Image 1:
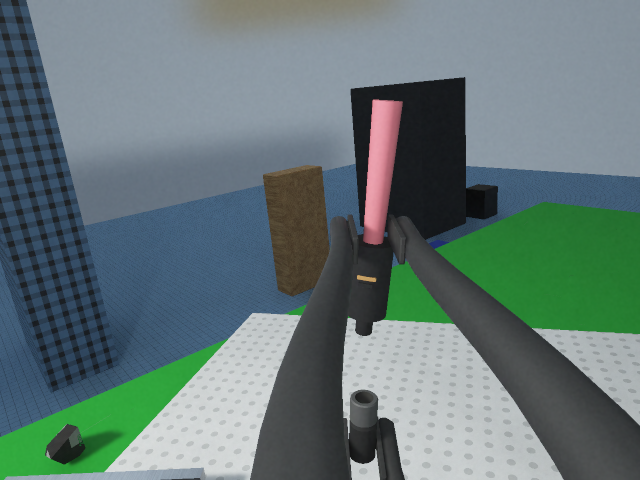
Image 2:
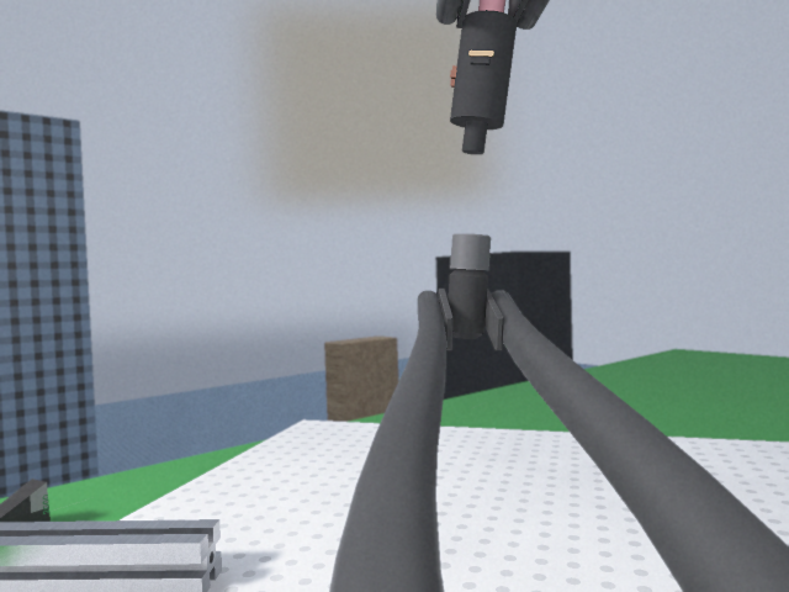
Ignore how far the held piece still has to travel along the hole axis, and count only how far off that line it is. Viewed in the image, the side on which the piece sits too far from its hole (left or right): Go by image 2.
Left

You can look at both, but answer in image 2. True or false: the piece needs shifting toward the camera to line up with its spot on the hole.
True

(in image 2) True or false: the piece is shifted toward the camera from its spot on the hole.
False

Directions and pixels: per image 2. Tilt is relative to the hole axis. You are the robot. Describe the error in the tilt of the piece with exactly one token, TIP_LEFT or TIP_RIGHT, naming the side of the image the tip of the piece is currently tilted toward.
TIP_LEFT

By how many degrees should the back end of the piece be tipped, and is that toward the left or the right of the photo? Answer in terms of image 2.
3.4°, toward the left.
